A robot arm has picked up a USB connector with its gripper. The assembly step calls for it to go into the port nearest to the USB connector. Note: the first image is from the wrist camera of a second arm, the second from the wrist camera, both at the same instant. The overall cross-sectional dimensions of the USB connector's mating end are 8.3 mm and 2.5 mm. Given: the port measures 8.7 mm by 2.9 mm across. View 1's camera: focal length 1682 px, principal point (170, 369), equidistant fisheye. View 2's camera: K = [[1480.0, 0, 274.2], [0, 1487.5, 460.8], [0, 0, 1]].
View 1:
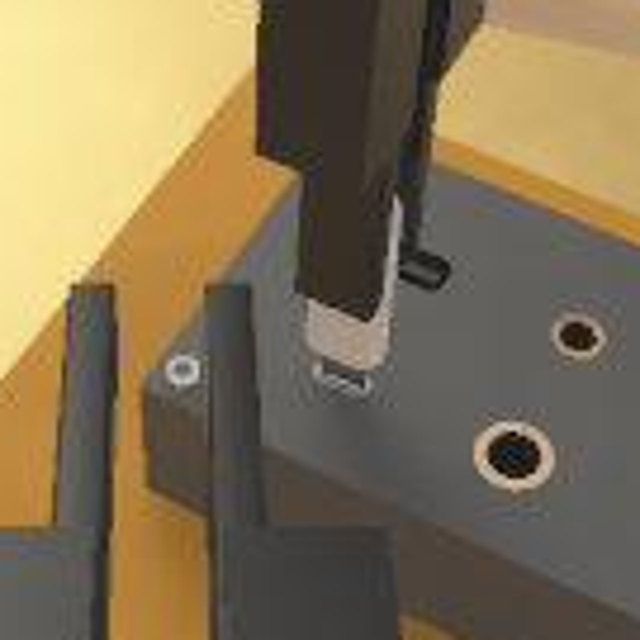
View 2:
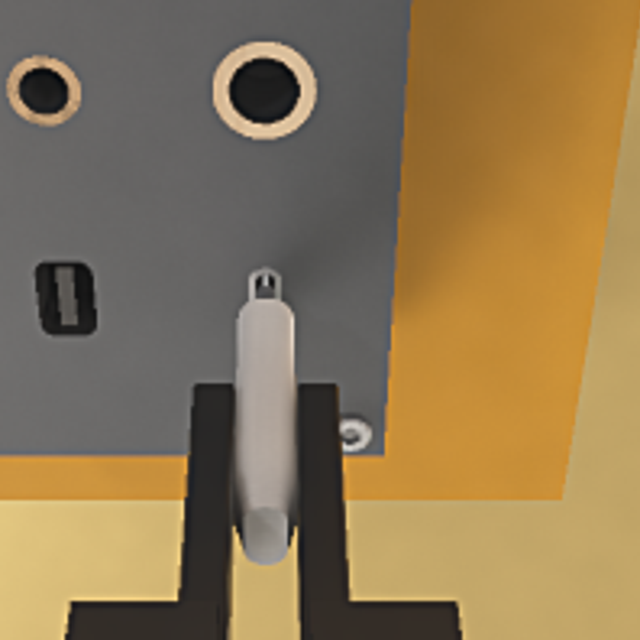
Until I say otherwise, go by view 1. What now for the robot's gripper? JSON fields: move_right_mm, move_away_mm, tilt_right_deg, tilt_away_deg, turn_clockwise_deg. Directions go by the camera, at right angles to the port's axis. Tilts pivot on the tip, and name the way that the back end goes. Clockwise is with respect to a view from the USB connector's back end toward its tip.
{"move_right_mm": 0.0, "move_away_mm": 0.1, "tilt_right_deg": 0, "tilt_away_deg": 0, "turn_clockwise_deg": 0}
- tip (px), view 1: (343, 370)
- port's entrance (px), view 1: (342, 378)
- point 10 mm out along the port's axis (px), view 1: (345, 342)
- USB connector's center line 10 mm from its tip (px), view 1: (346, 334)
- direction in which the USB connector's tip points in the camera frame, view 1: [0.03, 0.59, 0.80]
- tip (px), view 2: (266, 308)
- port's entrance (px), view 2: (265, 299)
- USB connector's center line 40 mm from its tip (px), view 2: (265, 493)
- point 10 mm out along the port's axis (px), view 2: (265, 339)
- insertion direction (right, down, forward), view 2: [0.00, -0.64, 0.77]
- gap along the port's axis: 2 mm
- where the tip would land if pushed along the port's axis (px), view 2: (266, 299)
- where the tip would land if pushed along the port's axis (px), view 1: (342, 378)
